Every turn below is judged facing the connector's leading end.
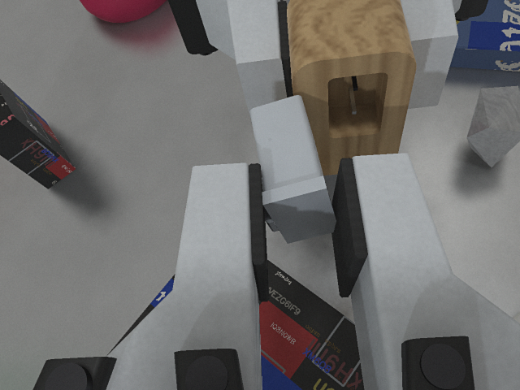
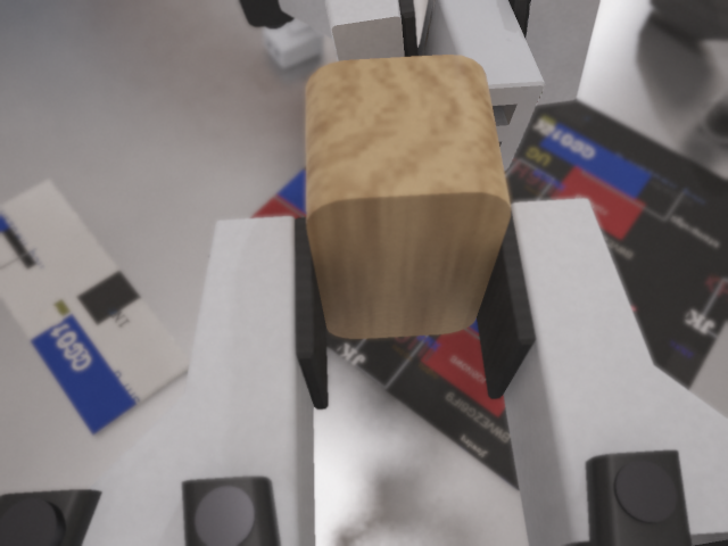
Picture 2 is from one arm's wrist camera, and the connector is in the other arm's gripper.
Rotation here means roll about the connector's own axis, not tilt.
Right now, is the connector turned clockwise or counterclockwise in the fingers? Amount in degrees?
Clockwise, 12.4°

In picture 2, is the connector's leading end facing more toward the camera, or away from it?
Toward

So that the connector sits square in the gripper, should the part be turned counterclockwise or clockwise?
Counterclockwise
